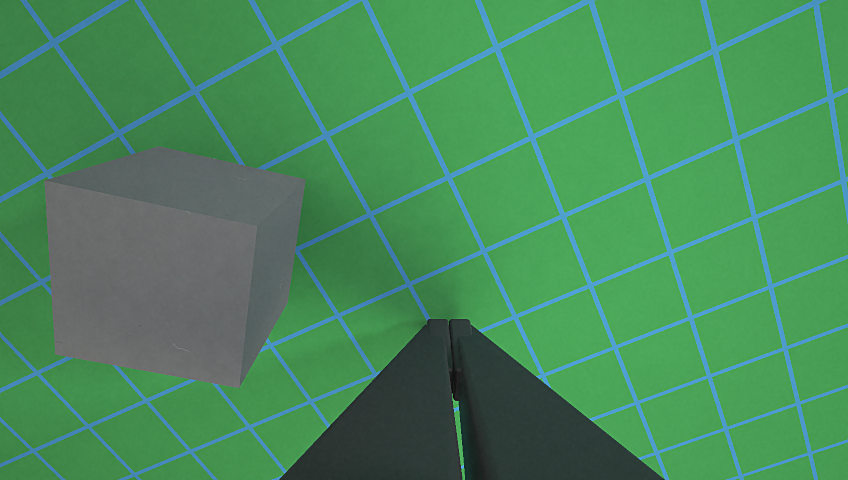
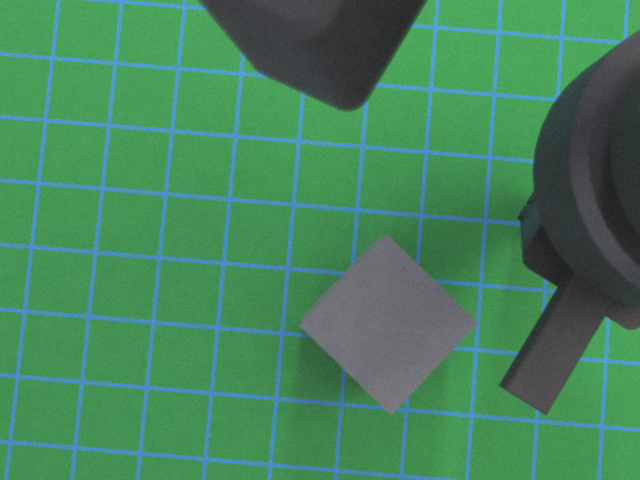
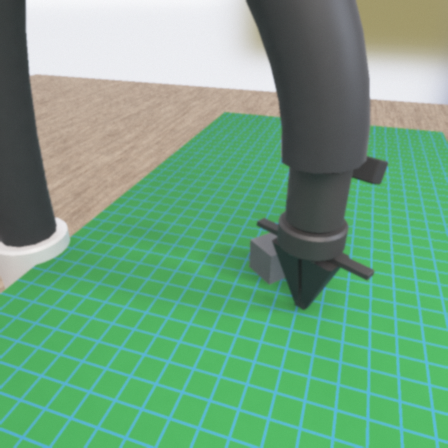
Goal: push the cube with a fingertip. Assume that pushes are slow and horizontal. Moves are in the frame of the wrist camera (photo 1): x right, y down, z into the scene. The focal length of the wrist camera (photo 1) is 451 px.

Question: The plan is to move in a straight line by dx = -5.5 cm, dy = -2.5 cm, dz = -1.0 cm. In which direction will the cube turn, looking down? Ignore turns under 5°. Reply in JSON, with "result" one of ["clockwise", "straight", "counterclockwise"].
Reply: {"result": "straight"}
